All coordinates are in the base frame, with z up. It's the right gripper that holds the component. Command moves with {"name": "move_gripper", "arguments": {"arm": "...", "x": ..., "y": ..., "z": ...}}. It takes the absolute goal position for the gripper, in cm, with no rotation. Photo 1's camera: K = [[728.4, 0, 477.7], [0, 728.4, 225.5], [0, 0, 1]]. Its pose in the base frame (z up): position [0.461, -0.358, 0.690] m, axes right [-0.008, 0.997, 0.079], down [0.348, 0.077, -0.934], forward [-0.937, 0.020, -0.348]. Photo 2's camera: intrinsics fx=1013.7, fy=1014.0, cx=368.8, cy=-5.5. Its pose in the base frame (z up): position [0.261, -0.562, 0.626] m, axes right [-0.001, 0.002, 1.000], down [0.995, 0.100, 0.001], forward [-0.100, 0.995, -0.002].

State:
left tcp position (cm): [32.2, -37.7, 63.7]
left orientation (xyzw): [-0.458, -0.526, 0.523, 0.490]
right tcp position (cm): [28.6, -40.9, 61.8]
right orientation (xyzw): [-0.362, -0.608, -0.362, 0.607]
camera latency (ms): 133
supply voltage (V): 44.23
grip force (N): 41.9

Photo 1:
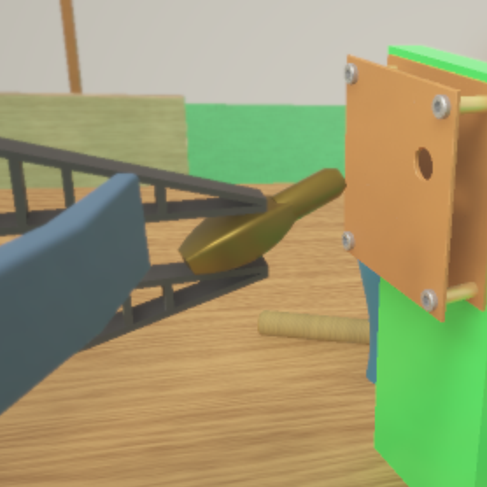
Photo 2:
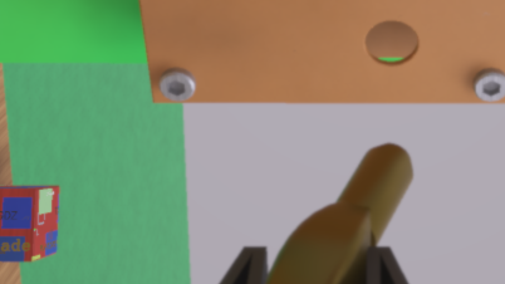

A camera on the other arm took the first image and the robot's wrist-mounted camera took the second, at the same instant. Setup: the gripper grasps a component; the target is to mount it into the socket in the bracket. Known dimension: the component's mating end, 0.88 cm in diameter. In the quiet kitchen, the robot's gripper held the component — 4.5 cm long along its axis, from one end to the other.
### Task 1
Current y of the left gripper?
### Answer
-37.7
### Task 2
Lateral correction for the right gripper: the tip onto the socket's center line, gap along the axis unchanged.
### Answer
{"name": "move_gripper", "arguments": {"arm": "right", "x": 28.3, "y": -41.1, "z": 61.8}}
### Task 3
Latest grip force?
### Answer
41.9 N
